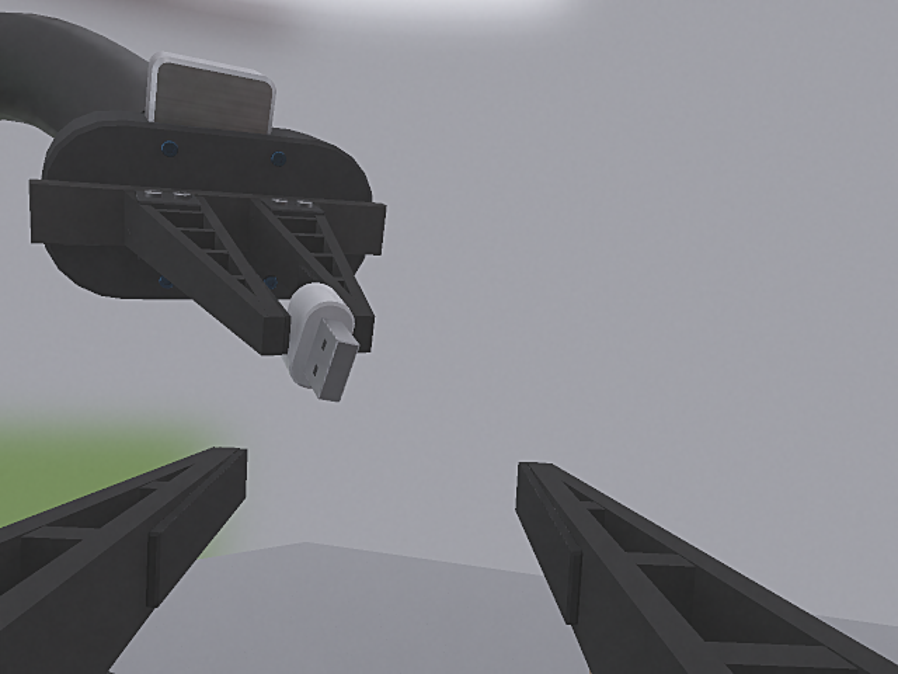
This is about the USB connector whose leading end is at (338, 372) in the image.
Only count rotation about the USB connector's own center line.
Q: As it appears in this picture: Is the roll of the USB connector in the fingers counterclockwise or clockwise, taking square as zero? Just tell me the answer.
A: Clockwise
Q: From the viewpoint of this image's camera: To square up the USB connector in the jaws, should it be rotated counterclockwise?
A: Yes
